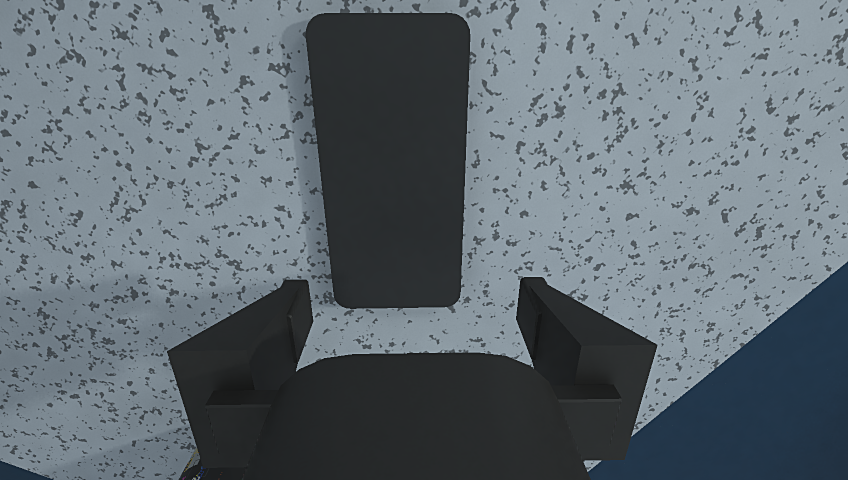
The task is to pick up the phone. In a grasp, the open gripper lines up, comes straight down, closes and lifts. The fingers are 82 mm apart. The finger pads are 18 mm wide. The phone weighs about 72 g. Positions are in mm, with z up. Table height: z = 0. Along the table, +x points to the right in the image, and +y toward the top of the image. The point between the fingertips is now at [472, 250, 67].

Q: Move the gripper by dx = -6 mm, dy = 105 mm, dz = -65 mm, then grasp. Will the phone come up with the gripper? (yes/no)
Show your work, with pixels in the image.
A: Open fingertips: [302, 11] and [491, 12]
Their height above the table: 2 mm
Way in: clear.
The fingers overlap it by 7 mm from their tips.
Width at the pads: 69 mm
Once gripped, the pads press on it about 10° from head-on.
Weight: about 72 g
Center of mass: [393, 179], 71 mm horizontally from the middle of where it's gripped
The pads can hold that.
Answer: yes

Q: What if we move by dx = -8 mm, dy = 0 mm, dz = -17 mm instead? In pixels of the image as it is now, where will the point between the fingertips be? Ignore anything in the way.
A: [396, 279]

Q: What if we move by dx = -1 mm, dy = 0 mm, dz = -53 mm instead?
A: [413, 244]

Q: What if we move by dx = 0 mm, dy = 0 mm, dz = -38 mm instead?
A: [414, 257]

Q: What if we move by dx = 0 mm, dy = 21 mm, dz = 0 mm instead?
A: [414, 253]

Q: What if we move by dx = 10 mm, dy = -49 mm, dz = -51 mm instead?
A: [432, 324]

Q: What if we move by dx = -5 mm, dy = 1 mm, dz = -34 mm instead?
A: [404, 260]

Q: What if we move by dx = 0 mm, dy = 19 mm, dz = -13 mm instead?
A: [414, 243]
